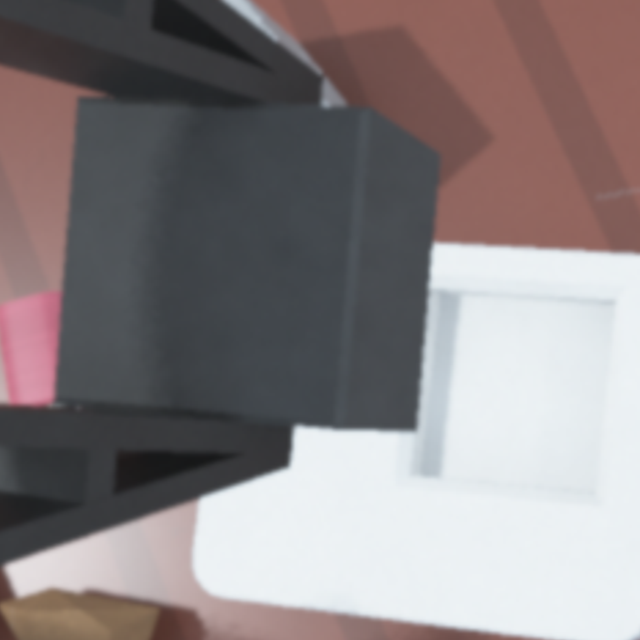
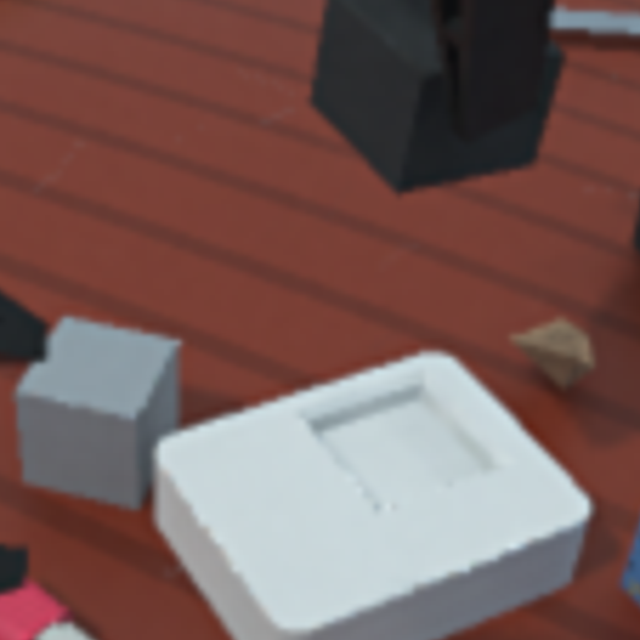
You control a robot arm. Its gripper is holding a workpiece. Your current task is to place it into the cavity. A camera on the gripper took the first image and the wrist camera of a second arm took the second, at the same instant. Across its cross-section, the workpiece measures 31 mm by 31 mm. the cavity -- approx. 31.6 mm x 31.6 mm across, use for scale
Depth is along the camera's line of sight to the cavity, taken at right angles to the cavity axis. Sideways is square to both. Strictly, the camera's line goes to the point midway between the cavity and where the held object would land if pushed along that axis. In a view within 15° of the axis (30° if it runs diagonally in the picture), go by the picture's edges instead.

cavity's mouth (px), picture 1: (508, 387)
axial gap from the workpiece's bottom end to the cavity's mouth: 77.0 mm
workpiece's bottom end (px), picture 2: (420, 136)
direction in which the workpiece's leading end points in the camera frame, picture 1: [0.24, 0.00, 0.97]
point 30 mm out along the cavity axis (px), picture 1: (456, 361)

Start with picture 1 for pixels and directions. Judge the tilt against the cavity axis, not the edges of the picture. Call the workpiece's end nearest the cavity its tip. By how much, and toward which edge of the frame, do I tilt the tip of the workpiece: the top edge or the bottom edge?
4° toward the bottom edge

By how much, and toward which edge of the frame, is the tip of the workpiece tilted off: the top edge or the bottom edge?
4° toward the top edge
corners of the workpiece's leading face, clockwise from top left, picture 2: (314, 107), (440, 85), (527, 167), (397, 194)
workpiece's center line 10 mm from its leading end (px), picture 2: (430, 92)
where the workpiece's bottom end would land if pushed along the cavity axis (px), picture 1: (480, 375)
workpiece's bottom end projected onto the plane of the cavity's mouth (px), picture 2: (380, 438)
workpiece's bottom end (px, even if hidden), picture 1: (301, 285)
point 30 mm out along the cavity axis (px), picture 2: (419, 330)

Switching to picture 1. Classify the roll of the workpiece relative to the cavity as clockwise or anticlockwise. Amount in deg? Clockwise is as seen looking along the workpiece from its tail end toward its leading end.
0°

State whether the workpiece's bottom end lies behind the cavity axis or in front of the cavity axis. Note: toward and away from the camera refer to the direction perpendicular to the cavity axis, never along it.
behind

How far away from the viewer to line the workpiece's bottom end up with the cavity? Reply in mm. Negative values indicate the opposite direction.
-5.2

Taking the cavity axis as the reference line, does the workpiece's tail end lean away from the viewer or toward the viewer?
toward
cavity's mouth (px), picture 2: (403, 436)
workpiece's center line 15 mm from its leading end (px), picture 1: (250, 271)
